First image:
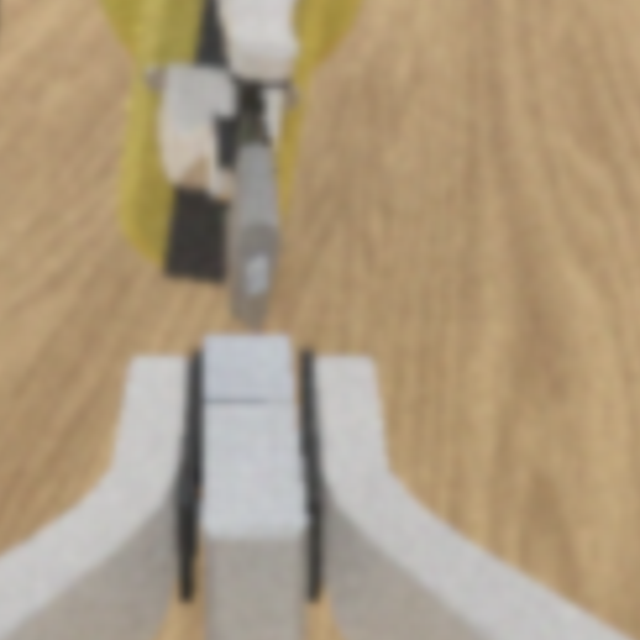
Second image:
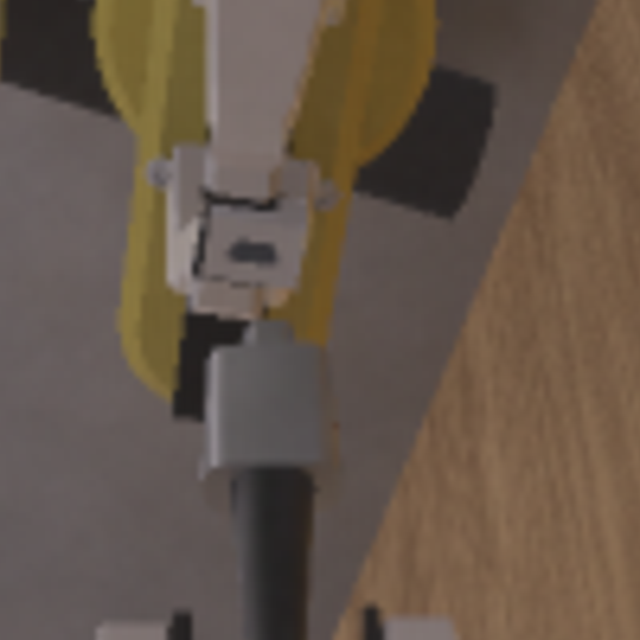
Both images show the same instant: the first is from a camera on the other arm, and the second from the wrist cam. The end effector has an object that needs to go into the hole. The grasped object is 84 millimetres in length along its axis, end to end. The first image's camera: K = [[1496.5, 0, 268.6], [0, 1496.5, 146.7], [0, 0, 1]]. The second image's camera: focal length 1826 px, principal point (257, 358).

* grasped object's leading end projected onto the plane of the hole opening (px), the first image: (261, 414)
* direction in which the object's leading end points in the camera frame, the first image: [0.02, 0.31, -0.95]

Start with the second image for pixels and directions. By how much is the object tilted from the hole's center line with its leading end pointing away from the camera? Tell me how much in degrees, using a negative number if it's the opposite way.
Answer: -1

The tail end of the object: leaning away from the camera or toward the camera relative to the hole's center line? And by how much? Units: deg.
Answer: away, 1°
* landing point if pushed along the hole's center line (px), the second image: (273, 266)
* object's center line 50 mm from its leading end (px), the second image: (274, 570)
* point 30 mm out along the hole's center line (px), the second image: (242, 350)
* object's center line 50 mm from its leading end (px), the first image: (250, 153)
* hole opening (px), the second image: (253, 252)
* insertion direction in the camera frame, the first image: [0.03, 0.35, -0.94]

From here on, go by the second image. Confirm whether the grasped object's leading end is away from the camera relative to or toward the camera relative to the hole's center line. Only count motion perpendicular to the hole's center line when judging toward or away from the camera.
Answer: away
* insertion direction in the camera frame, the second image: [0.03, -0.36, 0.93]
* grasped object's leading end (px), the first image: (255, 311)
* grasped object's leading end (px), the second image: (268, 328)
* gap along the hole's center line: 20 mm
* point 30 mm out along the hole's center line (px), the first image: (241, 248)
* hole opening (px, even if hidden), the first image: (247, 390)

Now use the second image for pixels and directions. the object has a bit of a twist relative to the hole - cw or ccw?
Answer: ccw

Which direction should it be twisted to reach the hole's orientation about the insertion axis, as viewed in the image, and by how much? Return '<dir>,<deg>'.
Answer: clockwise,9

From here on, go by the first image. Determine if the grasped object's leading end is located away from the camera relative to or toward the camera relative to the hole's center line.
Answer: away

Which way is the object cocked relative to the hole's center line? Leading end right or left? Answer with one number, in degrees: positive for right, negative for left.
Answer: -1
